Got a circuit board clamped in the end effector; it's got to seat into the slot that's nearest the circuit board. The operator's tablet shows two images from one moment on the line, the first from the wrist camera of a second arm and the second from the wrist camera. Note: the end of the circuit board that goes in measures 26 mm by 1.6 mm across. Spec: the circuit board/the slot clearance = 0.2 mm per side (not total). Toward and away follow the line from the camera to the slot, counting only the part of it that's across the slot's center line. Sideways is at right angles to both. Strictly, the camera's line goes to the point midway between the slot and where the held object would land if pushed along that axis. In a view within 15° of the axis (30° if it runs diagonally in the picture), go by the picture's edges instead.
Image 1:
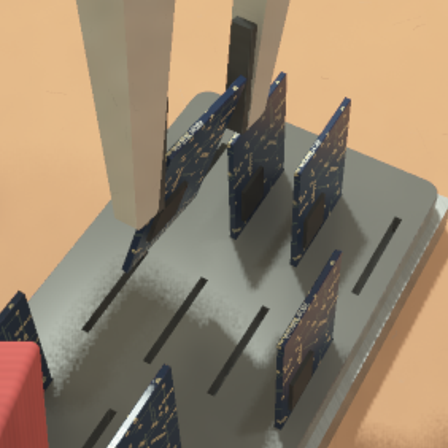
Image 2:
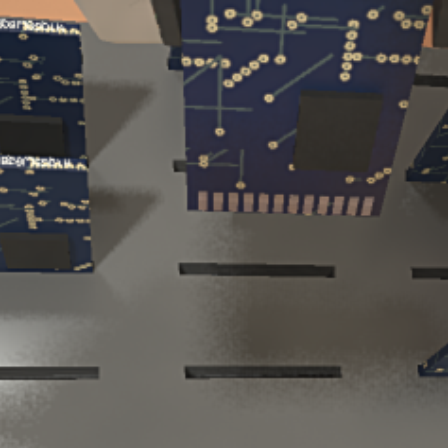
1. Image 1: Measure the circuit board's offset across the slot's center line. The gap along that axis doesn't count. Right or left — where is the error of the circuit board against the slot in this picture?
Left
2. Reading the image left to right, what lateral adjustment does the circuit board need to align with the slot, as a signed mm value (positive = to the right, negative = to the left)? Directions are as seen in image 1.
+1.5 mm
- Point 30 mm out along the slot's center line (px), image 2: (290, 195)
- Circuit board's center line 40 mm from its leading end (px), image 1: (203, 124)
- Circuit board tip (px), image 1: (159, 232)
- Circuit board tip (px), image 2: (284, 209)
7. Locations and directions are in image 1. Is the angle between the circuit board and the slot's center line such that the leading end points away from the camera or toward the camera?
Away
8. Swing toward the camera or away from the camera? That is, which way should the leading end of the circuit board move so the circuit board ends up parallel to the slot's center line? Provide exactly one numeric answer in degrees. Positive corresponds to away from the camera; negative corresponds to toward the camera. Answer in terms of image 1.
-6
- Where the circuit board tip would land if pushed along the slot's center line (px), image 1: (169, 309)
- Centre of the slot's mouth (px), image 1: (176, 319)
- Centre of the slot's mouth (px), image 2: (258, 270)
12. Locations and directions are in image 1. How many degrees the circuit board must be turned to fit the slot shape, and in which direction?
3° counterclockwise
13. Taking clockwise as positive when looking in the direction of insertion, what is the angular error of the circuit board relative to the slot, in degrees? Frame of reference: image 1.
3°
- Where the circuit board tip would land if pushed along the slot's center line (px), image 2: (251, 287)
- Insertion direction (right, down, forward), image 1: [-0.03, 0.63, 0.78]
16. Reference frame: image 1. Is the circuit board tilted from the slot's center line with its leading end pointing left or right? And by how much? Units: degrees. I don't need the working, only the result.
Left, 15°
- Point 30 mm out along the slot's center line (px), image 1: (168, 247)
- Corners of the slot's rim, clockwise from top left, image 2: (178, 262), (335, 265), (335, 277), (179, 274)
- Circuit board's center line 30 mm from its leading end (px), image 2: (304, 25)
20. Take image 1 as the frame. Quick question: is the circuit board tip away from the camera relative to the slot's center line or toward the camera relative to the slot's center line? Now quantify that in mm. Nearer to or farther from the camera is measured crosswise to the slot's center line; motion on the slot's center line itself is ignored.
Away, 2.9 mm
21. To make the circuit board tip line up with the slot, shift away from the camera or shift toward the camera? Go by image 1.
Toward
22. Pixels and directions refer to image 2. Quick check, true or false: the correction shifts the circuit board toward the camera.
False
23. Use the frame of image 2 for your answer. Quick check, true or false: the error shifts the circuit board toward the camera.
True
